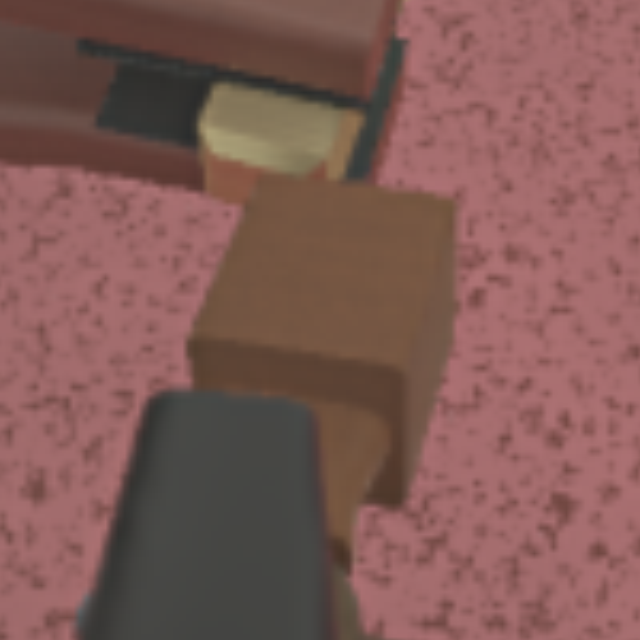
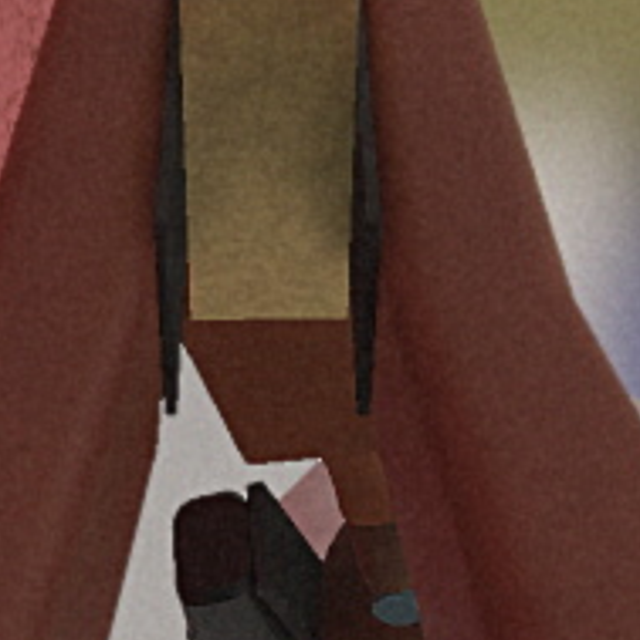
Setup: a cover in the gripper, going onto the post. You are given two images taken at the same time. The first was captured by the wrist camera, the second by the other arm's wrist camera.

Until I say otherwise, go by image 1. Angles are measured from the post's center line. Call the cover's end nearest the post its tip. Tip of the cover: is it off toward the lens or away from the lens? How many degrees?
Away from the lens, 18°

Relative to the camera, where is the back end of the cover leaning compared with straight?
Toward the camera

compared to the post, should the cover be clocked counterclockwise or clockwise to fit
clockwise

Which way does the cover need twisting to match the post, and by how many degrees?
Clockwise, 9°

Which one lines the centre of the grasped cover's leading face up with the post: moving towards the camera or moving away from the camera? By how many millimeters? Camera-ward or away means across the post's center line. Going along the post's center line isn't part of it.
Away, 2.0 mm

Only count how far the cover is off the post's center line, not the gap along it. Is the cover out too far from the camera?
No

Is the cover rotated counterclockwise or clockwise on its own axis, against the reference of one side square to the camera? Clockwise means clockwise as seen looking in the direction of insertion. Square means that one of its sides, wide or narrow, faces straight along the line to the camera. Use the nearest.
Counterclockwise

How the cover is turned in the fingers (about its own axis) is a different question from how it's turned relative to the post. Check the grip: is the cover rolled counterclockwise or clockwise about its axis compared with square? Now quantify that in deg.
Counterclockwise, 9°

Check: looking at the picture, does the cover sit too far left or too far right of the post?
Too far right

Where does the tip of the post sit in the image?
[258, 189]

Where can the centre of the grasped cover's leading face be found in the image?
[360, 256]

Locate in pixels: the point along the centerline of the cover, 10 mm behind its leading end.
[326, 351]

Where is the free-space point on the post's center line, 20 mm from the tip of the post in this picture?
[170, 423]

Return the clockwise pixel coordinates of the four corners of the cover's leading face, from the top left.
[256, 167], [458, 194], [456, 340], [271, 312]

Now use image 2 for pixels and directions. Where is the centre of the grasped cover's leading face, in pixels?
[273, 227]

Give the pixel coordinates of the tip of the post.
[267, 280]

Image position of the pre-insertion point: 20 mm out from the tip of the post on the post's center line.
[267, 481]

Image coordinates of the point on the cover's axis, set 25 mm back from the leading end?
[369, 442]

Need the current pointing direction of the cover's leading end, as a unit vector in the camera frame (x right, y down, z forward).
[-0.31, -0.80, -0.52]

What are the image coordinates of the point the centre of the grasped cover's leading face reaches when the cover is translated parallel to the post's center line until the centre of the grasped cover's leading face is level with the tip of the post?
[273, 191]

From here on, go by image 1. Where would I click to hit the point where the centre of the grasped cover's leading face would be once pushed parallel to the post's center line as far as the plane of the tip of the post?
[373, 217]
